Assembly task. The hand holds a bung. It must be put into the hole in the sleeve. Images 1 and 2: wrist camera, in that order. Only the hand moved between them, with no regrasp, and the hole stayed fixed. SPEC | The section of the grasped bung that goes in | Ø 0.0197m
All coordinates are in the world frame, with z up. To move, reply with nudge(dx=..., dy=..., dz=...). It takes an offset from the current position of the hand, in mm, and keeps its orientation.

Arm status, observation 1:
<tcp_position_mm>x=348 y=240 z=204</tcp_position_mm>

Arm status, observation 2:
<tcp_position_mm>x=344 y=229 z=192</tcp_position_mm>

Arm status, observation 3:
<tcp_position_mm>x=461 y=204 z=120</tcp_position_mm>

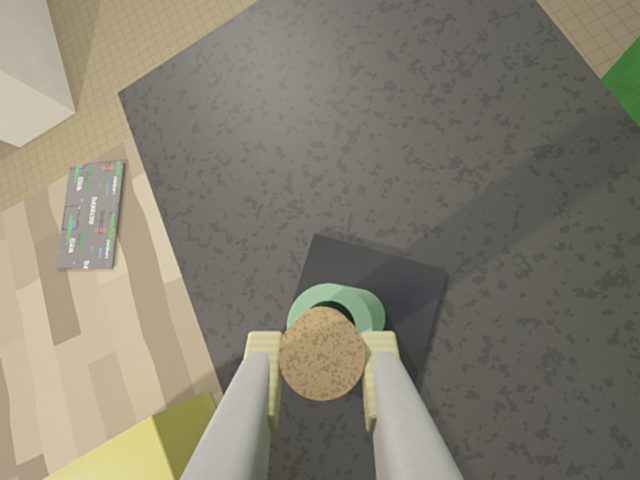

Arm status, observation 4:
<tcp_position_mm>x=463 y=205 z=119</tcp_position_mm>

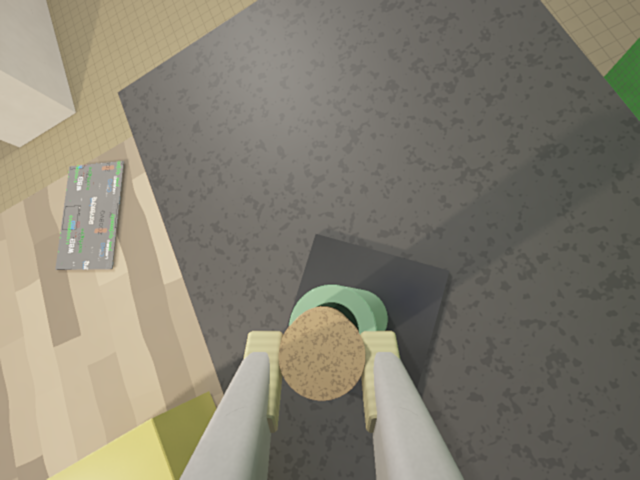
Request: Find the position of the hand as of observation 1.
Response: x=348 y=240 z=204
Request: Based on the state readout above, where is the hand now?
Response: x=463 y=205 z=119
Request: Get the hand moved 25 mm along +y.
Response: nudge(dx=0, dy=25, dz=0)
